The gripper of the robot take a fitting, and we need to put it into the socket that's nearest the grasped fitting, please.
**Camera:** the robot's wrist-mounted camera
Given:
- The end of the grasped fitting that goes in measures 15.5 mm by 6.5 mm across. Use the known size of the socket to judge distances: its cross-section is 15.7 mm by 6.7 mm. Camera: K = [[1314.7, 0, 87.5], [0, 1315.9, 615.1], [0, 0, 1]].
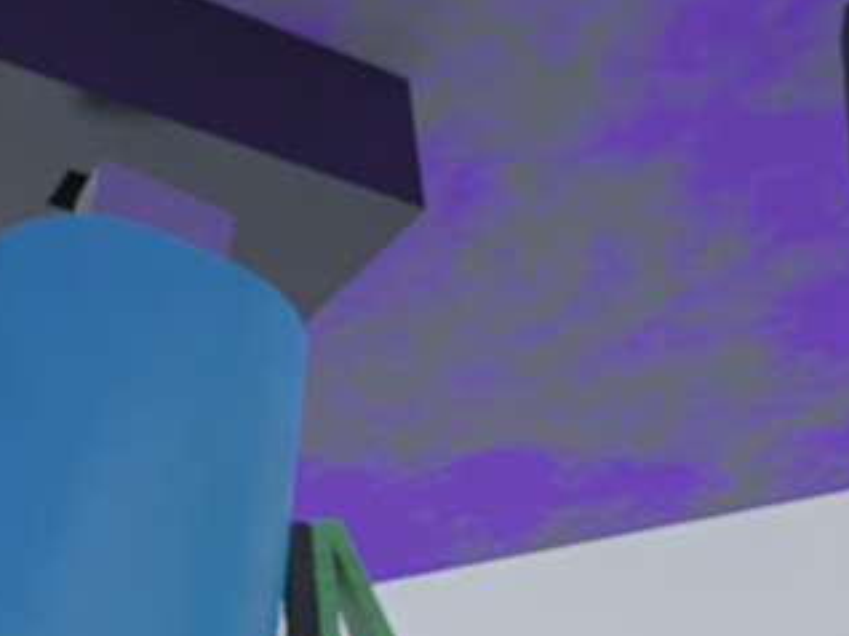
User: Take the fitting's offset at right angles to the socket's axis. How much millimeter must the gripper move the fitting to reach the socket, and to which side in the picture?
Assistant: 4.1 mm to the left
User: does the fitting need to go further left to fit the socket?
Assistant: yes
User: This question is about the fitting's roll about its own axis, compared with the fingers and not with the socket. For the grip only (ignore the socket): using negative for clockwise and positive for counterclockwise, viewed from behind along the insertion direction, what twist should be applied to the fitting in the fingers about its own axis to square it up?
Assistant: 22°
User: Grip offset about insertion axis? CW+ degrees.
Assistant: +22°
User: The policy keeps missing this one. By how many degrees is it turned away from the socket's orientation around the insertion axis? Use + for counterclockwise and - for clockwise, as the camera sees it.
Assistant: 3°
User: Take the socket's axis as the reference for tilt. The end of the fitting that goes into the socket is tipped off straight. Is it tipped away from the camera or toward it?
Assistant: away
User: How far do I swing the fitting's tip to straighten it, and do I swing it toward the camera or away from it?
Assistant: 6°, toward the camera
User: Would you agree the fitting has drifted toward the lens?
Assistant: Yes
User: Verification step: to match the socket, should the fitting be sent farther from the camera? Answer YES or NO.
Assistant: YES
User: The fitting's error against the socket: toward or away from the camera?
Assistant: Toward
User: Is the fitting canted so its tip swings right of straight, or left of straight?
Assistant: Right
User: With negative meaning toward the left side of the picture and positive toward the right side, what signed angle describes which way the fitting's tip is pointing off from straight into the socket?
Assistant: +9°
